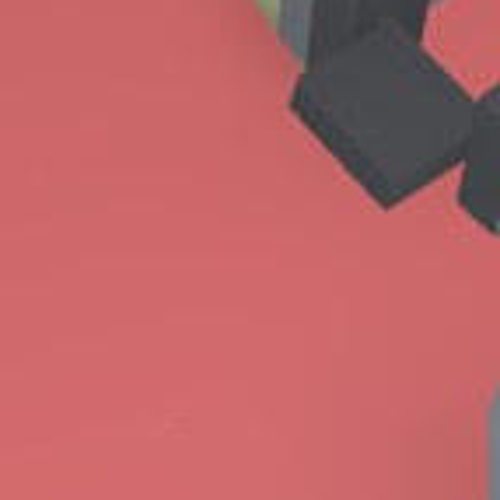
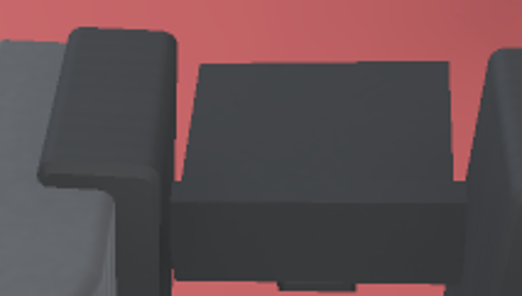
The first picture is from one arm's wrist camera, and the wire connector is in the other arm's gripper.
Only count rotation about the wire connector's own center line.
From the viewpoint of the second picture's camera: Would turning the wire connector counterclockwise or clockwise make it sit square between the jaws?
Clockwise
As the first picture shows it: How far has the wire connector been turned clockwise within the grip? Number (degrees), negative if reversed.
5.9
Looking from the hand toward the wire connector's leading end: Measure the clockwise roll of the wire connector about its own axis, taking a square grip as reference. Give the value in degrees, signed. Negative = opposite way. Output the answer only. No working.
-5.9
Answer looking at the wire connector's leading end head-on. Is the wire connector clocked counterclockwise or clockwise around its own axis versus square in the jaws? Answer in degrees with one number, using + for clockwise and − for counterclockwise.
5.9
